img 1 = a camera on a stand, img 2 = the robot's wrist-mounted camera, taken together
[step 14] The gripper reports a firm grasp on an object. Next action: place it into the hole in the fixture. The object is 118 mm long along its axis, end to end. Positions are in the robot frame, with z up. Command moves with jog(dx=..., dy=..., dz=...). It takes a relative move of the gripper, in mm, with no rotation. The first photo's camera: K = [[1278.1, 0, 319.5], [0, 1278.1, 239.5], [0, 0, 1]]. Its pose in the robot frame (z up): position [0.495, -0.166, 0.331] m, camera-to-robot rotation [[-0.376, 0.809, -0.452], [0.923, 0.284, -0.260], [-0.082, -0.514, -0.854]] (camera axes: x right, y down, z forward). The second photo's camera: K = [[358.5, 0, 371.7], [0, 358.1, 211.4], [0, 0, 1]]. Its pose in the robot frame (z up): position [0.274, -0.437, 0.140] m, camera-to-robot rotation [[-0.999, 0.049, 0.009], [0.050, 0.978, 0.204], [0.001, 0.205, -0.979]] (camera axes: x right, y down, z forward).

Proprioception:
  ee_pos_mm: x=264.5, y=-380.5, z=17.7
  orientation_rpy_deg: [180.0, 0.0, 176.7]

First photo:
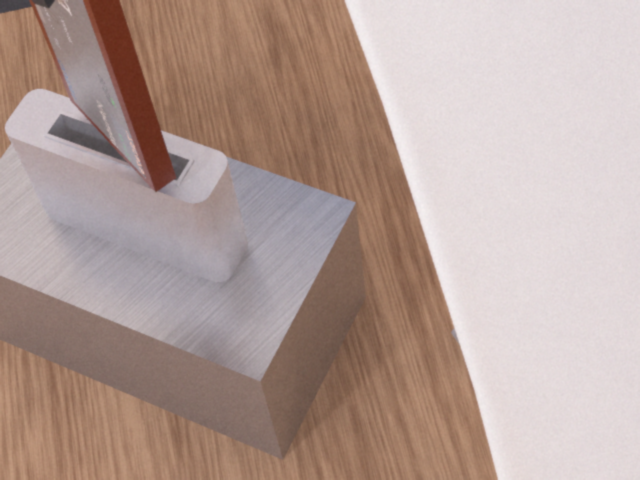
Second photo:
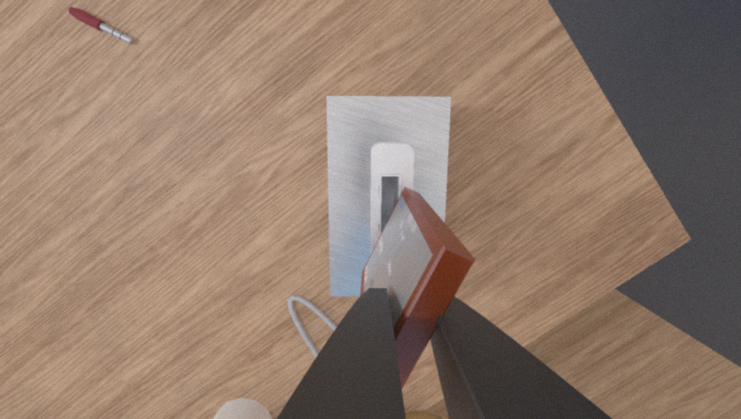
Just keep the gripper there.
jog(dx=0.0, dy=0.0, dz=0.0)

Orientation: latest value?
[180.0, 0.0, 176.7]

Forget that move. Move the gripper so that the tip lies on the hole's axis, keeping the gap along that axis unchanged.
jog(dx=-0.1, dy=-3.9, dz=0.0)
